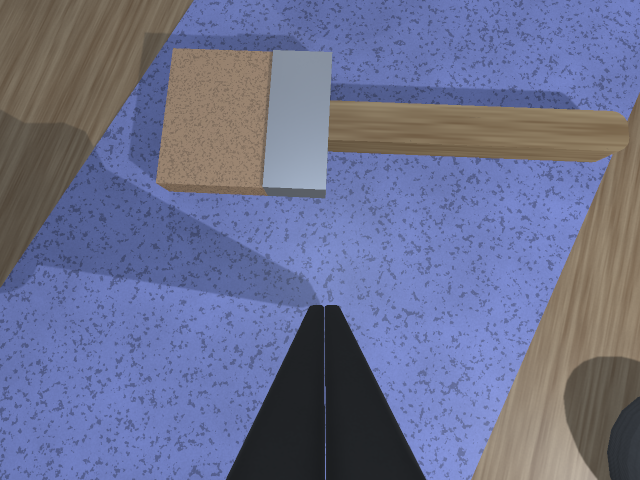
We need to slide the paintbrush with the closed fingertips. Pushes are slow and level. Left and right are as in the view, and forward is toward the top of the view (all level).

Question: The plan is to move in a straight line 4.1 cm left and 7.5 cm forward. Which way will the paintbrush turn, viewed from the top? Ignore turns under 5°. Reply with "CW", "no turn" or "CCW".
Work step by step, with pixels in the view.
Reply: The push goes from (324, 311) to (230, 139).
In the view, it goes mostly up.
The center of mass is at (329, 126).
The push's line passes left of the center of mass.
Pushing up, left of the center of mass, turns it clockwise.
Answer: CW
